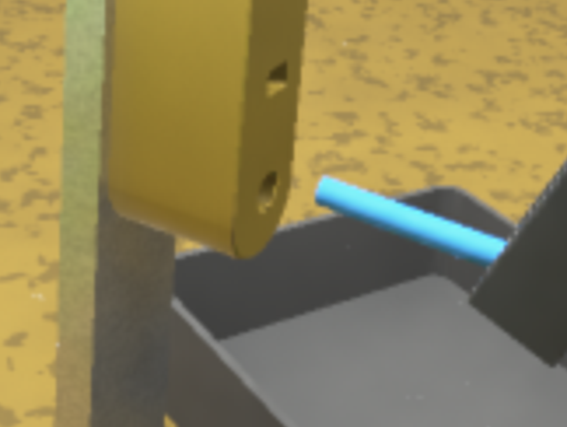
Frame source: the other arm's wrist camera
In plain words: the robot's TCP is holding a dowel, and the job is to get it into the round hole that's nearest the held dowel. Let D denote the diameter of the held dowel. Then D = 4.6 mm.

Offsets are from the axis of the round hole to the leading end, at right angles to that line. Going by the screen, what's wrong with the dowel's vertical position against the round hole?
It's high
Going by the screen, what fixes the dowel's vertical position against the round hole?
Bring it lower
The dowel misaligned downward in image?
No
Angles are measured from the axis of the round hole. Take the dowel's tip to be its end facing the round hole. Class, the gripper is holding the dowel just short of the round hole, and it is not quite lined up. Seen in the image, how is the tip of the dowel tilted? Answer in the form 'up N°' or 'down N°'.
up 2°
